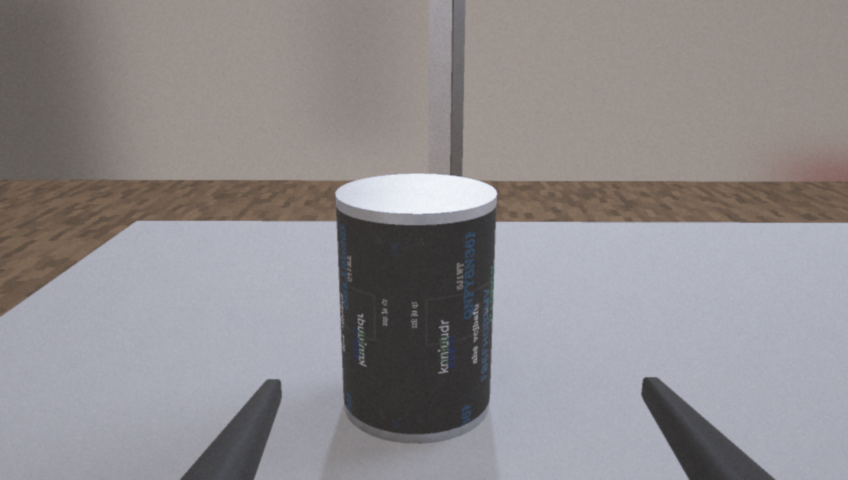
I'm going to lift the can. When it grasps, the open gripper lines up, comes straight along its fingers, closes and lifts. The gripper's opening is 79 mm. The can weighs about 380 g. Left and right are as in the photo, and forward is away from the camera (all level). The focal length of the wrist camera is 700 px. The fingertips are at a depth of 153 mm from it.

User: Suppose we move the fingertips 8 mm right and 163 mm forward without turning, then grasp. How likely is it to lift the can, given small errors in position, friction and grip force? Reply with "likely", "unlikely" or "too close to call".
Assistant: unlikely

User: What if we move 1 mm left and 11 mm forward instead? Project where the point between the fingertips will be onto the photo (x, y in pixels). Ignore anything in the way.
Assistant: [454, 365]

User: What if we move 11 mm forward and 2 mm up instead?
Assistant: [459, 358]
